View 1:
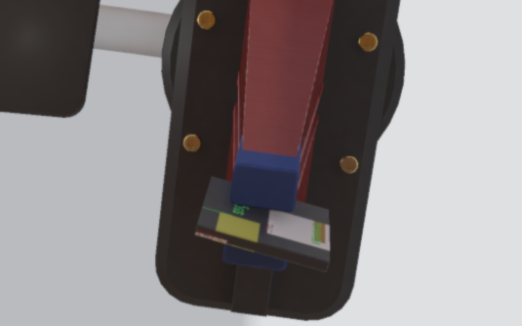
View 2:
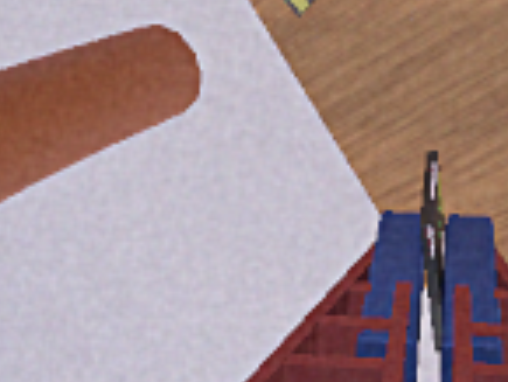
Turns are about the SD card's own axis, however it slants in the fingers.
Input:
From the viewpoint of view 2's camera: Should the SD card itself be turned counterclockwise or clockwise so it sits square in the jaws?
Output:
Clockwise

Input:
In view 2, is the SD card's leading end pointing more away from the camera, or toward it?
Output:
Away

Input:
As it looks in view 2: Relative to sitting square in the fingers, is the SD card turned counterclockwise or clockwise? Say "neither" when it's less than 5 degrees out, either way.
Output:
Counterclockwise

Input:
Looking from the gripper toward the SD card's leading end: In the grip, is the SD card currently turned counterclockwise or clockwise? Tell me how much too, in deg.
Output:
8 degrees counterclockwise
